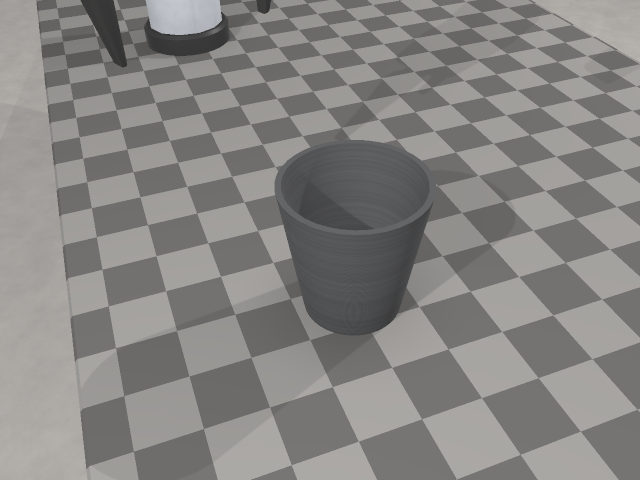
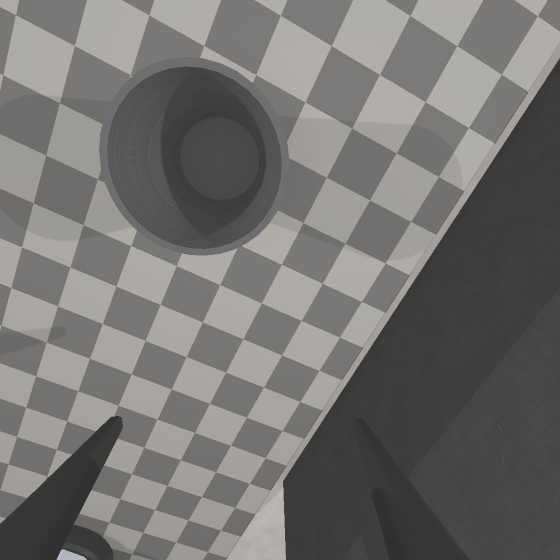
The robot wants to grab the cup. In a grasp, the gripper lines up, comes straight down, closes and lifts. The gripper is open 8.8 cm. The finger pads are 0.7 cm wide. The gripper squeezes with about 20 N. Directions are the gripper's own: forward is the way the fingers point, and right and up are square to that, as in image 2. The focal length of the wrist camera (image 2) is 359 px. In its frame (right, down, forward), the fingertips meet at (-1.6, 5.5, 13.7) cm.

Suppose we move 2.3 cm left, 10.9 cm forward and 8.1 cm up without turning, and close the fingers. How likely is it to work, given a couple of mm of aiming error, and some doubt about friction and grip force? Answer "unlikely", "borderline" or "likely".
likely

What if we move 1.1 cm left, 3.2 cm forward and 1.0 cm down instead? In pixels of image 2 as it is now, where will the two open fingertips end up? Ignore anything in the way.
(127, 391) and (314, 392)

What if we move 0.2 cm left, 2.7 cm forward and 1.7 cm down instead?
(144, 409) and (332, 410)
